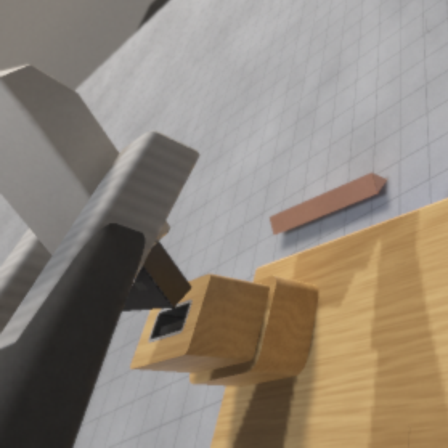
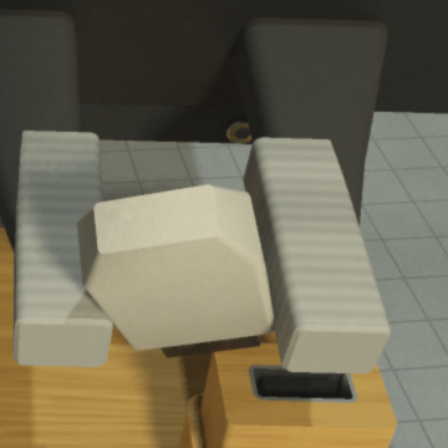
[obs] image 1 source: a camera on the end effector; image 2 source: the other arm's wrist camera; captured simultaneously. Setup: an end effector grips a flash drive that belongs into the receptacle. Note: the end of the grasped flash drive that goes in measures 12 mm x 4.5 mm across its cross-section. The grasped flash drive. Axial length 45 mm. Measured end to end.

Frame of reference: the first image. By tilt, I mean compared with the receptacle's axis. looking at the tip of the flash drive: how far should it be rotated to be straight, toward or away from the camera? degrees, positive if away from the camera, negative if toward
-12°
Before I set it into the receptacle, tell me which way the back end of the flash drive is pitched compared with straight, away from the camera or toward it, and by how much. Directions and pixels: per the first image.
Toward the camera by 12°
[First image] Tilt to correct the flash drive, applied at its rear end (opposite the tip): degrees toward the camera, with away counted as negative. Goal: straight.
-12°
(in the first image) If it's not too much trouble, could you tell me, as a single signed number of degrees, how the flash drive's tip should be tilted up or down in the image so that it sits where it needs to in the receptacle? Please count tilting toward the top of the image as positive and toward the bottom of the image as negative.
+33°
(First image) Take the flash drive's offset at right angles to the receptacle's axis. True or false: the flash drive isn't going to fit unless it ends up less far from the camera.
False
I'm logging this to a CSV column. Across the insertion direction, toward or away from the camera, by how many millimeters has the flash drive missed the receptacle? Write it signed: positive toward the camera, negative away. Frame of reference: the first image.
13.1
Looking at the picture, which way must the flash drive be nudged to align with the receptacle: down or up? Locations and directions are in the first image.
Down
